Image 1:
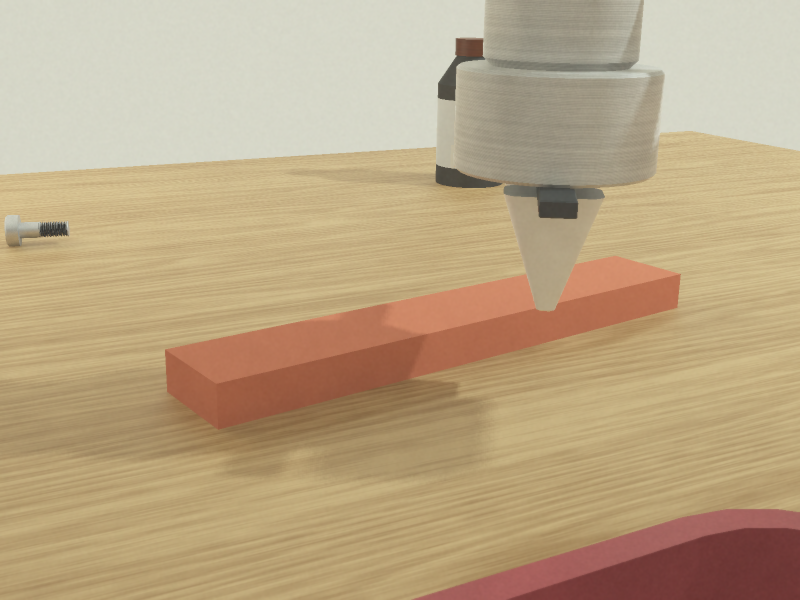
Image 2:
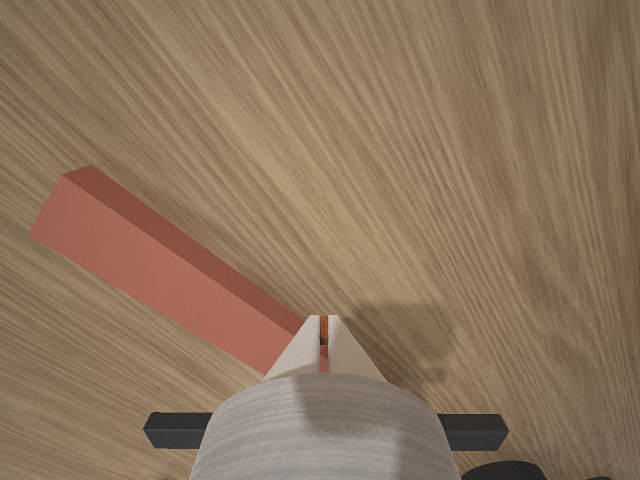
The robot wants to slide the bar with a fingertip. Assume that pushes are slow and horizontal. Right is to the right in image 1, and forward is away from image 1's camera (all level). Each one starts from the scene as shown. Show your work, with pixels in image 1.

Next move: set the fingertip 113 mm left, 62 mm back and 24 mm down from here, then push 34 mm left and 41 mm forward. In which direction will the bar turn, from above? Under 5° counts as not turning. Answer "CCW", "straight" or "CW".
Center of mass: [455, 325]
Path: [241, 419] to [168, 374]
Looking along the push, its line passes 131 mm left of the center of mass.
Pushing on the left turns it clockwise.
Answer: CW

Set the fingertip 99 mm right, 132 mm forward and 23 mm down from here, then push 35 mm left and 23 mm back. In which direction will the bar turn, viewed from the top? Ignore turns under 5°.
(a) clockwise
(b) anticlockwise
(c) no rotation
Center of mass: [455, 325]
Path: [693, 274] to [637, 285]
The line of the push goes through the center of mass.
That leaves almost no lever to turn it.
Answer: c

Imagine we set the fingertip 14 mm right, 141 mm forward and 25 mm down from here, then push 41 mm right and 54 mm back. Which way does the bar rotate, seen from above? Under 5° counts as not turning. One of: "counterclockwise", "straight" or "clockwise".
Center of mass: [455, 325]
Path: [531, 272] to [628, 303]
Looking along the push, its line passes 94 mm left of the center of mass.
Pushing on the left turns it clockwise.
Answer: clockwise
